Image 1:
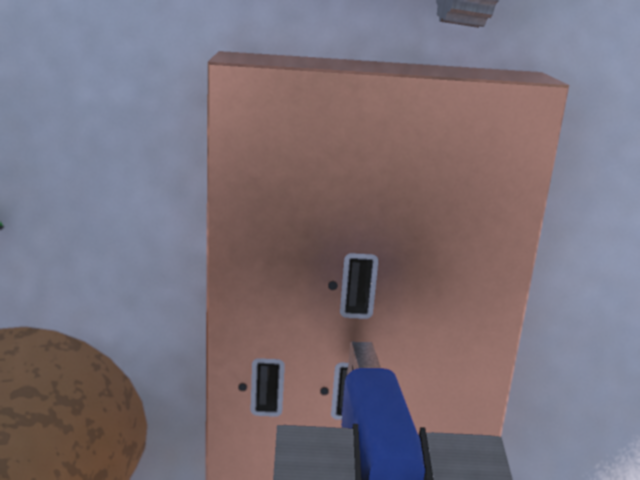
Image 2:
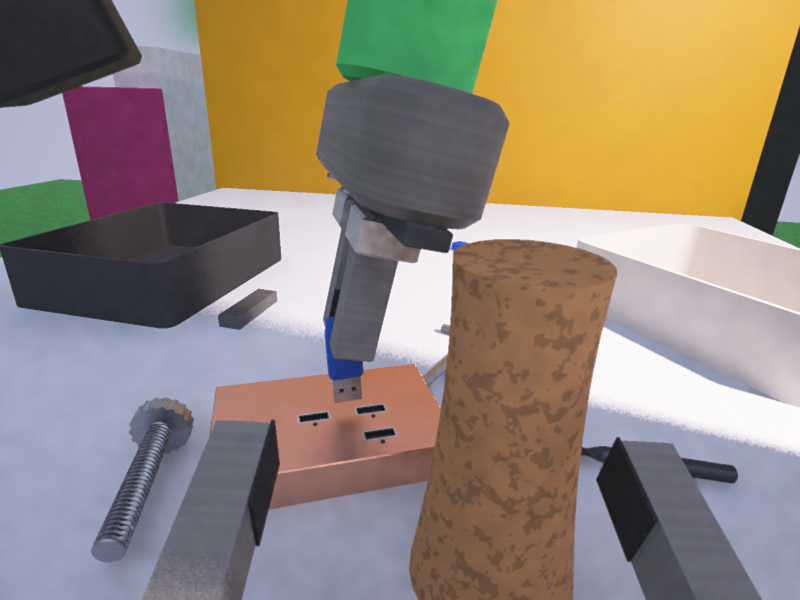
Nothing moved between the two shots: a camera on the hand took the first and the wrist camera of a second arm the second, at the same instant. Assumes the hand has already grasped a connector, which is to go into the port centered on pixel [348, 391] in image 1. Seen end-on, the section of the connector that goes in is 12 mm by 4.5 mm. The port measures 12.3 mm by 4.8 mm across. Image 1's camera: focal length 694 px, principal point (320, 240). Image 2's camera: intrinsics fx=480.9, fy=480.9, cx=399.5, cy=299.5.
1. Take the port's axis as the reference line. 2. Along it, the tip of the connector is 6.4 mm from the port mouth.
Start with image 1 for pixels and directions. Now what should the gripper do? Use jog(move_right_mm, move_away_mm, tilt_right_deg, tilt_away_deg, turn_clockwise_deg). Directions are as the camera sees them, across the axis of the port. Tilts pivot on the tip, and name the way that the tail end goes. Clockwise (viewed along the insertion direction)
jog(-2.5, 9.7, -5, 2, 0)

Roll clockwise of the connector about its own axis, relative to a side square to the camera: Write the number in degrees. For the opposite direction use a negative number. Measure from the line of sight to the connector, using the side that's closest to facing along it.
19
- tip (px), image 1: (358, 368)
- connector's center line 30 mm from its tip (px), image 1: (386, 464)
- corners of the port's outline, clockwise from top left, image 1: (339, 366), (362, 367), (357, 416), (335, 415)
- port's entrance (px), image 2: (370, 409)
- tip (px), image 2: (347, 398)
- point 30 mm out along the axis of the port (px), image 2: (371, 349)
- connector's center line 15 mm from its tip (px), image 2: (345, 367)
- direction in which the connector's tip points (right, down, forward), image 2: [0.04, 0.95, 0.32]
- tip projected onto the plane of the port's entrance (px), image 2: (348, 411)
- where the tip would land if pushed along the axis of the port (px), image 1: (356, 351)

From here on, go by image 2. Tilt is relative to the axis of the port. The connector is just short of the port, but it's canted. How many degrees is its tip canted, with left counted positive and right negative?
-3°
